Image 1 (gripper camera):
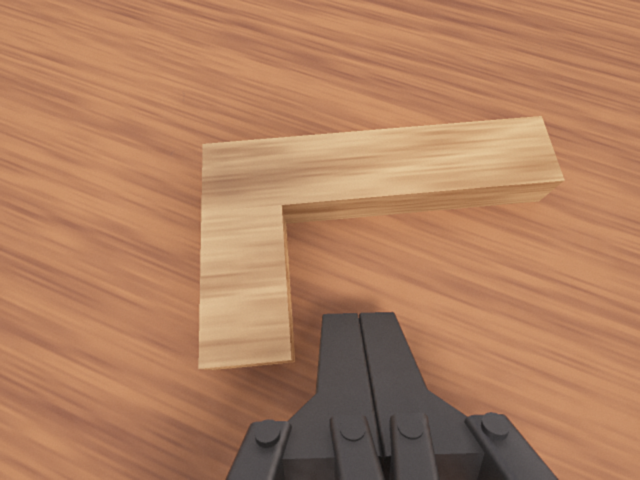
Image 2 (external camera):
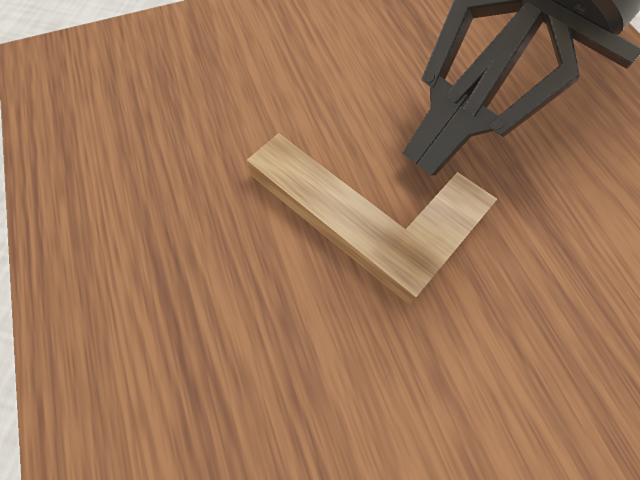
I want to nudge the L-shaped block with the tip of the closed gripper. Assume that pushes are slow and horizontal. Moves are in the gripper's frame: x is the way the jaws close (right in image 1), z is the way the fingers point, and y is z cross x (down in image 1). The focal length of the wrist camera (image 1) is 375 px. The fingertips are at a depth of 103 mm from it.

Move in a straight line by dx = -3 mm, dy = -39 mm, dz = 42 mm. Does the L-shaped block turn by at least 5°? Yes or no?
No

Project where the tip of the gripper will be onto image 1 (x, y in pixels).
(338, 151)

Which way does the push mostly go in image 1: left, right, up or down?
up

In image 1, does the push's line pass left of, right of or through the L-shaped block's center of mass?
Through it
